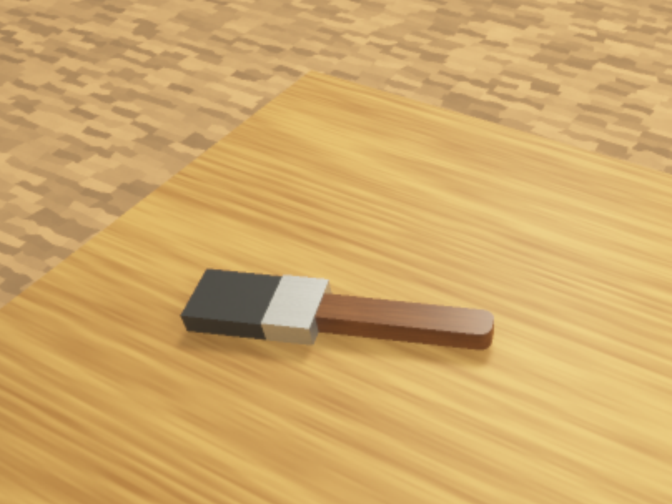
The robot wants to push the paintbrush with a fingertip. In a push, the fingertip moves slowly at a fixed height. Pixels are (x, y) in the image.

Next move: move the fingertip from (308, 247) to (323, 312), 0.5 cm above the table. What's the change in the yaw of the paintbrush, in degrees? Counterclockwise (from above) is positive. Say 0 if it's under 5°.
0

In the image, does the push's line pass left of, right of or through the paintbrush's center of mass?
Through it

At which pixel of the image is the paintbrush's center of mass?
(319, 312)

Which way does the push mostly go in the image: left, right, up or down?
down
